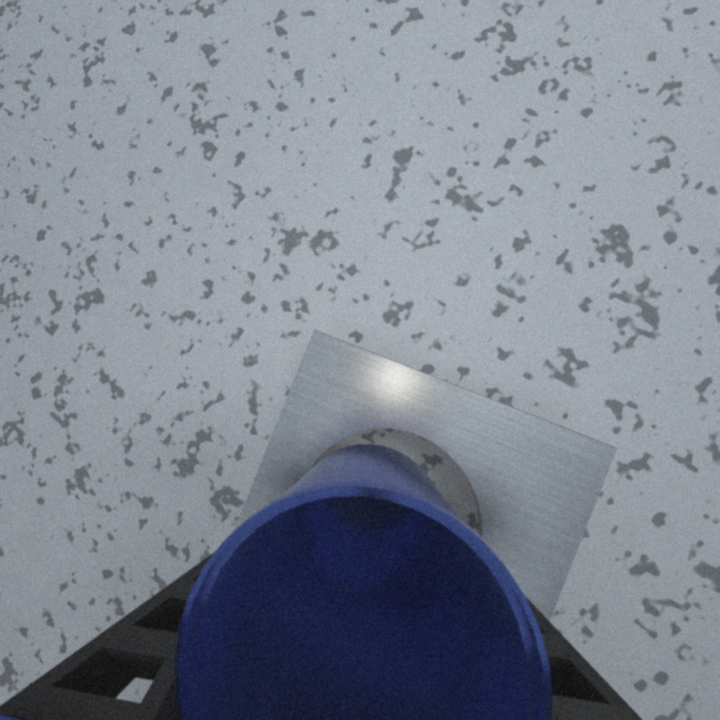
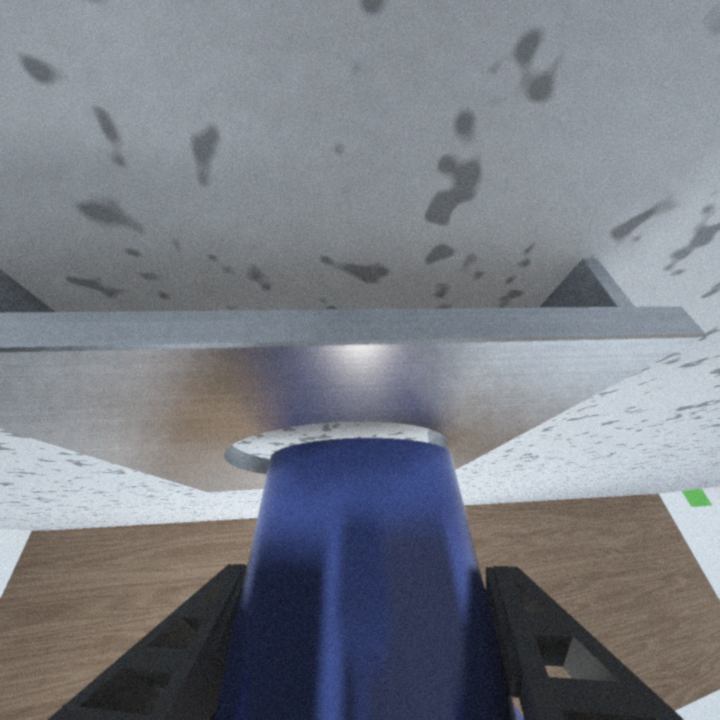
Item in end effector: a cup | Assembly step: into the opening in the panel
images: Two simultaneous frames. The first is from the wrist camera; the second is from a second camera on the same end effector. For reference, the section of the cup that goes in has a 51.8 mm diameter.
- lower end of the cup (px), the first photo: (367, 520)
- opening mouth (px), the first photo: (385, 521)
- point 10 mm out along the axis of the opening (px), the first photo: (384, 538)
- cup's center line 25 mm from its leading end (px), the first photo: (363, 570)
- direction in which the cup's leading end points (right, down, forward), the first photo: [0.07, 0.06, 1.00]
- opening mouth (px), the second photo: (339, 457)
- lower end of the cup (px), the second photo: (360, 461)
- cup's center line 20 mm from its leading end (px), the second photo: (362, 541)
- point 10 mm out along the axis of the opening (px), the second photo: (341, 494)
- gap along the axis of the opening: 2 mm
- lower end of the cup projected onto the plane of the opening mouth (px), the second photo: (360, 455)
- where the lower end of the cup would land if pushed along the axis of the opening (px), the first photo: (368, 517)
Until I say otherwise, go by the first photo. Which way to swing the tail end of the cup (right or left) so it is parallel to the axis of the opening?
left
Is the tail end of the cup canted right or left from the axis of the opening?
right
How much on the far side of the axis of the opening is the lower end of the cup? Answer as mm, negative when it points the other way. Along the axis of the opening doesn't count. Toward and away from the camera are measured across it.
0
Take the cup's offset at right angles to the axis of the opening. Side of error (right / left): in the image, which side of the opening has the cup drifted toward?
Left
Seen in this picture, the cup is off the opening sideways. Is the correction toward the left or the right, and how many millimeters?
Toward the right, 6 mm
